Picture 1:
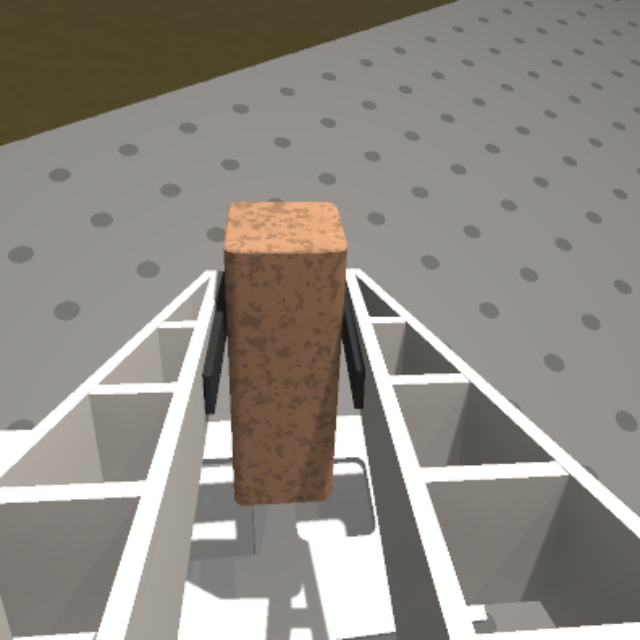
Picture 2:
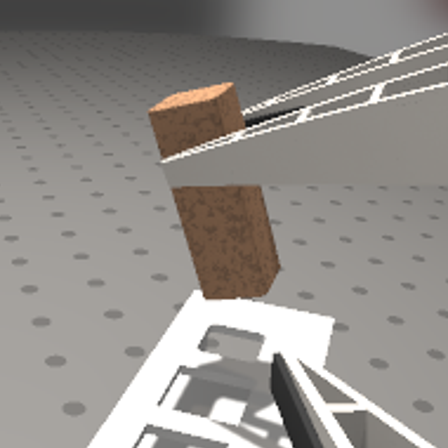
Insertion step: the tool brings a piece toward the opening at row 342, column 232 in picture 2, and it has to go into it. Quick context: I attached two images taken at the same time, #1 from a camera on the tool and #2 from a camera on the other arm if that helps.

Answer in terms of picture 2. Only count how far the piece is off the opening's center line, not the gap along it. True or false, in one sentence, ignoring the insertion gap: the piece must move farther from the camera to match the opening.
True, it must move farther from the camera.
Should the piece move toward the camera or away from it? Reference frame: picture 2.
away
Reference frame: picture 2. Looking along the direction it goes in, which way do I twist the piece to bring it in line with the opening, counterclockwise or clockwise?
Twist it 4.2° counterclockwise.
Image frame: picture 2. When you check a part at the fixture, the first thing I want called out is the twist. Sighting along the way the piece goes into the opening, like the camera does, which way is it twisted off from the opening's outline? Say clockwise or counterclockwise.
clockwise
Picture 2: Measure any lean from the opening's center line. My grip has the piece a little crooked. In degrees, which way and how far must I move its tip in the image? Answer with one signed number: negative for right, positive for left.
20.4°
